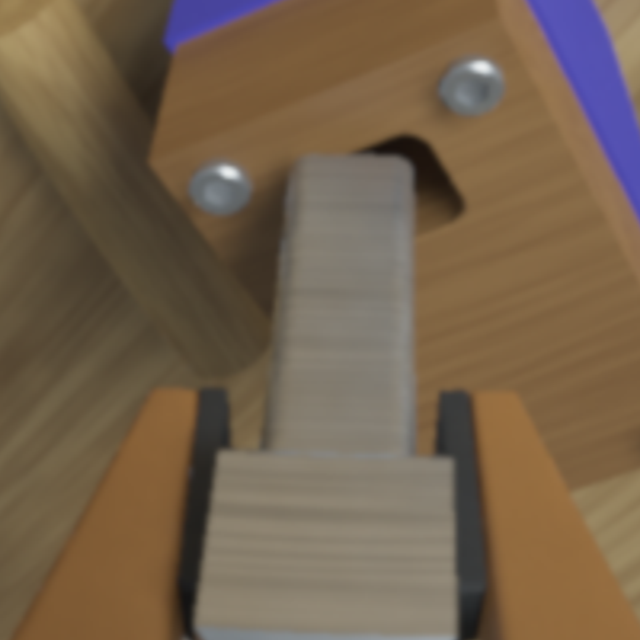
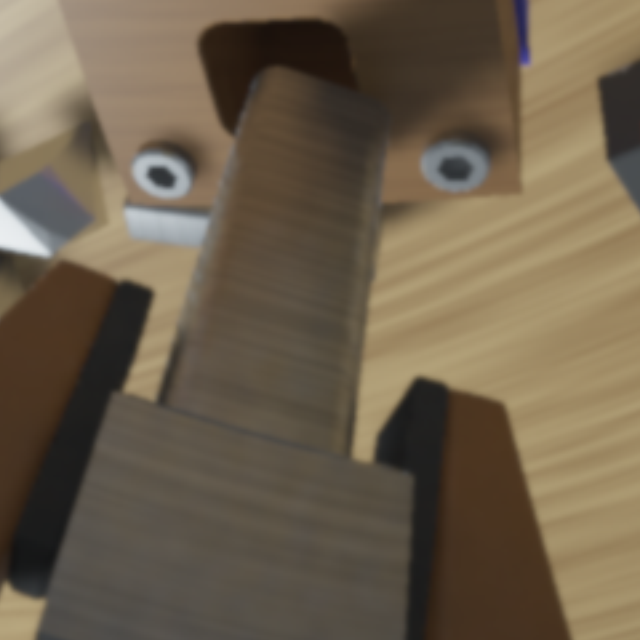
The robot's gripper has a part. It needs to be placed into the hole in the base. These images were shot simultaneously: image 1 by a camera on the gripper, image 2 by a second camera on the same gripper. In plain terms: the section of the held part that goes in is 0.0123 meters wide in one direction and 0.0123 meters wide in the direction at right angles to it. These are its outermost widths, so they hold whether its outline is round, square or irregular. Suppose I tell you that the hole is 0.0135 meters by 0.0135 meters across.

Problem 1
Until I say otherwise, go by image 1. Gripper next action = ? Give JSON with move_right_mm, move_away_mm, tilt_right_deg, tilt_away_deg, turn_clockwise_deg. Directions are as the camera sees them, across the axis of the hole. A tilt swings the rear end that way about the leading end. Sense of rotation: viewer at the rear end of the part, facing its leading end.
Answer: {"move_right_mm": 3.7, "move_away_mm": 2.1, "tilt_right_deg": 1, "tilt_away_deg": -2, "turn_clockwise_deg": -28}
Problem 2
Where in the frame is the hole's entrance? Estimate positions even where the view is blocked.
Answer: [387, 197]
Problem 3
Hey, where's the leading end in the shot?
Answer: [351, 197]
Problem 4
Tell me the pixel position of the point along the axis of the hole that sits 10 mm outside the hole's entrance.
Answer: [389, 261]
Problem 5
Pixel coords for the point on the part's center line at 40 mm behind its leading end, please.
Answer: [334, 525]
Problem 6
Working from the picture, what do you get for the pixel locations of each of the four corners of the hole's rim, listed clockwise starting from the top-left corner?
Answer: [299, 174], [418, 127], [473, 217], [359, 260]
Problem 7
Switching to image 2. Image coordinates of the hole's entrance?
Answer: [281, 83]
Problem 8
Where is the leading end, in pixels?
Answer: [310, 129]
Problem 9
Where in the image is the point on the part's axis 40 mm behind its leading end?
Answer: [229, 514]
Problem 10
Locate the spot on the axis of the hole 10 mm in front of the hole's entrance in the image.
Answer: [258, 154]
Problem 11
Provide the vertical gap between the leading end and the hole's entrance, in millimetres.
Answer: 2 mm
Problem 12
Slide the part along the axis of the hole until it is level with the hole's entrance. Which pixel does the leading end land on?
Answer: [315, 113]
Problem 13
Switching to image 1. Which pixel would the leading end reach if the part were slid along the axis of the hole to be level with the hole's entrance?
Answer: [351, 182]
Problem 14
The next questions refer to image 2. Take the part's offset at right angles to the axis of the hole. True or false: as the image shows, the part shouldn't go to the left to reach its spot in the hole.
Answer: False
